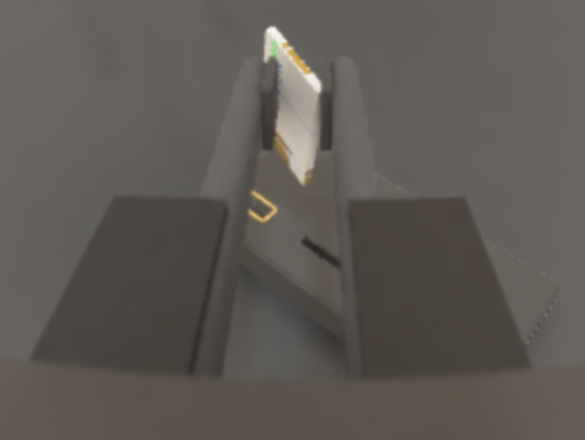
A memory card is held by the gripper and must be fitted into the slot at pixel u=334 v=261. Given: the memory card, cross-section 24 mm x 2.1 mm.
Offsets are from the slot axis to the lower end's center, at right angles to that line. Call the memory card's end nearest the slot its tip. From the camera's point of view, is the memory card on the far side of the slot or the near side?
The far side

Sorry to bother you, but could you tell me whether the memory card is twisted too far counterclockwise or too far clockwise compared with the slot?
Clockwise

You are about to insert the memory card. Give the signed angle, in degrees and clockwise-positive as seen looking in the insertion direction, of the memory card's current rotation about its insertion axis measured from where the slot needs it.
+18.4°

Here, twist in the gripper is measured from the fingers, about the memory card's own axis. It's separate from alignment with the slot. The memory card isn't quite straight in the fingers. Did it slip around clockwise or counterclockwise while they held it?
It slipped around counterclockwise, 31.0 degrees.

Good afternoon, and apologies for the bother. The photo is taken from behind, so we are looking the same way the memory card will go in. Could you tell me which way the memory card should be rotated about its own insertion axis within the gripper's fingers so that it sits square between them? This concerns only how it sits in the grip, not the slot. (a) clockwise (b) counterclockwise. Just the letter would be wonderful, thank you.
a

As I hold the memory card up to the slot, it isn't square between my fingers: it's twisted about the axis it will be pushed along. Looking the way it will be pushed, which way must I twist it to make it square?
Clockwise

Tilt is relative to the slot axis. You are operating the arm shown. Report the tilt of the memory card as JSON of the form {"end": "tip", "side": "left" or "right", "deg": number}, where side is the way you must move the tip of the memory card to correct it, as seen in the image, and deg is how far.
{"end": "tip", "side": "right", "deg": 6.0}

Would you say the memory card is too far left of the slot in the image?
Yes

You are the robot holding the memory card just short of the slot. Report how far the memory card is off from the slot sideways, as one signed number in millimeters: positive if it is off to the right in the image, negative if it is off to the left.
-14.4 mm

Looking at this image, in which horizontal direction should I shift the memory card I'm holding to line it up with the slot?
To the right.
